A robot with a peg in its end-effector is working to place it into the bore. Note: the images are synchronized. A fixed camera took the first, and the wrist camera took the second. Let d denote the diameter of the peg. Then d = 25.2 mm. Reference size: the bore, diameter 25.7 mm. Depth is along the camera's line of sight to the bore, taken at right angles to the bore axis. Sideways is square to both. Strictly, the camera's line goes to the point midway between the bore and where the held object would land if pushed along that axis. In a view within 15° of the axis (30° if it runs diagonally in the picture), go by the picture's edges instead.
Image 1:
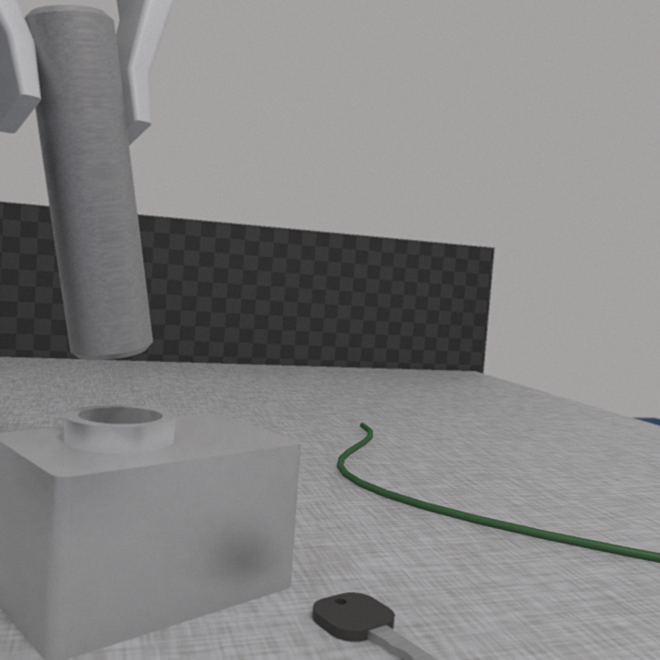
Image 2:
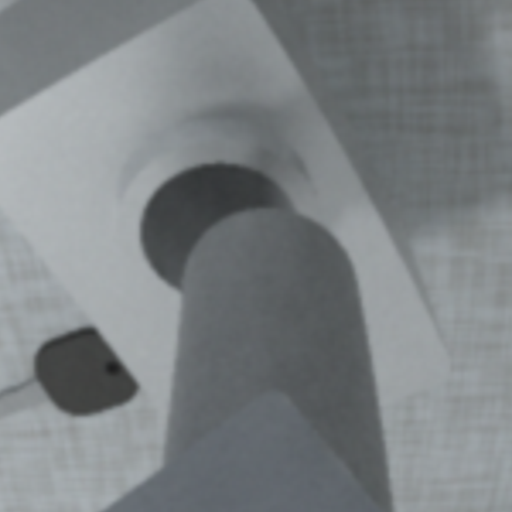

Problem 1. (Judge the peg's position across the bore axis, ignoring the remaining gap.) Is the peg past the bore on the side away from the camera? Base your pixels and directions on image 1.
Yes

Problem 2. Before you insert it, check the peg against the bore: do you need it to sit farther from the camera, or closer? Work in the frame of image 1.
Closer

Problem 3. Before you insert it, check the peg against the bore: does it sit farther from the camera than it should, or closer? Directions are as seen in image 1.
Farther

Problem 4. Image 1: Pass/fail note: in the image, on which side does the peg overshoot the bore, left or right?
Left

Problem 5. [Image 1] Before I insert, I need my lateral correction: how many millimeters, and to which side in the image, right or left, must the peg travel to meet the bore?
3.4 mm, right

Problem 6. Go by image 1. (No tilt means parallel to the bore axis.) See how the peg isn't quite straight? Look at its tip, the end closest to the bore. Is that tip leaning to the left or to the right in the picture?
Right

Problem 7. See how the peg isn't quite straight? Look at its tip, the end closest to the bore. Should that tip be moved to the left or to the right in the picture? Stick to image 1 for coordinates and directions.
Left

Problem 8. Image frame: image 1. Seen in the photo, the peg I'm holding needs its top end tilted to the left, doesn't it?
No

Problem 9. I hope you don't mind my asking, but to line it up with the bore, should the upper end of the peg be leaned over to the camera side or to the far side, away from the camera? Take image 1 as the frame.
Far side

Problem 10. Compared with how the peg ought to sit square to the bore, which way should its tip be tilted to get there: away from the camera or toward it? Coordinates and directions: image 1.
Toward it
